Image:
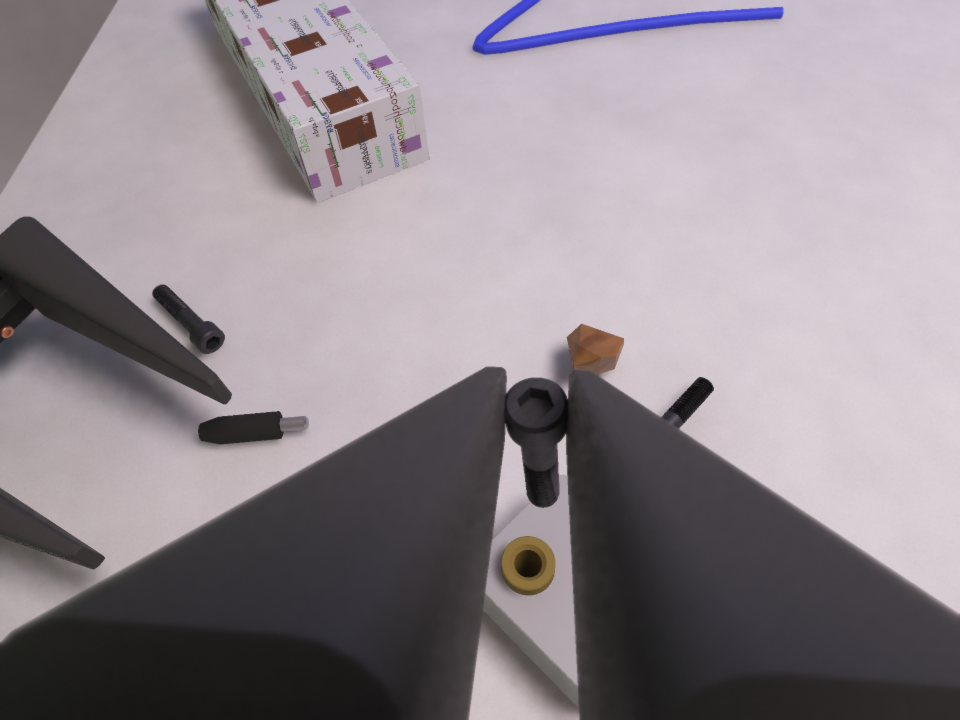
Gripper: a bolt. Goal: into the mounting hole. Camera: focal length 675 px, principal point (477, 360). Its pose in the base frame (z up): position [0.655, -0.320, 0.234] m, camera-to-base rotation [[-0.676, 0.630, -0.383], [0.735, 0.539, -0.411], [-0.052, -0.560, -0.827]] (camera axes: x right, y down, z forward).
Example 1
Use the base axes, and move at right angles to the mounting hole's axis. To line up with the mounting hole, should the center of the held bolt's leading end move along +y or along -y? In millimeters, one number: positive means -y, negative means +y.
1.3

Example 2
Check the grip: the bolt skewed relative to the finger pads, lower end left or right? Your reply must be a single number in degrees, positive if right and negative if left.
4
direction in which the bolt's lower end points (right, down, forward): [0.11, 0.56, 0.82]
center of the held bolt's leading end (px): (543, 493)

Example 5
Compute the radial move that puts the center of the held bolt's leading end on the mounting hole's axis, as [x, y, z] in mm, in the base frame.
[3.3, -1.3, 0.0]

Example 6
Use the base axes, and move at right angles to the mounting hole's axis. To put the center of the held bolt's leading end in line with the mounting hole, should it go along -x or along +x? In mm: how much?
3.3 mm +x
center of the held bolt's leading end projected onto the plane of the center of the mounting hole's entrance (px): (538, 556)
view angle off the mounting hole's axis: 17°

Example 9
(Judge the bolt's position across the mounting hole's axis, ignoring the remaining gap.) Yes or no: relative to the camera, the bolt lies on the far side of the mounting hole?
Yes

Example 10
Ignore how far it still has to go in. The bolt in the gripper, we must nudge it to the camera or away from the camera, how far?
To the camera, 1.8 mm.

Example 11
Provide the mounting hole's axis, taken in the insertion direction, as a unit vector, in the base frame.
[0.00, 0.00, -1.00]
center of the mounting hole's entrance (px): (528, 562)

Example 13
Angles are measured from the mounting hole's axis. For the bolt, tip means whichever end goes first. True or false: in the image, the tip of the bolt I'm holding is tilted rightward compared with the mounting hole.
True

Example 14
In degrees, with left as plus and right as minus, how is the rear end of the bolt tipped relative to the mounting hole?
+3°
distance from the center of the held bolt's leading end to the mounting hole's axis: 3.6 mm
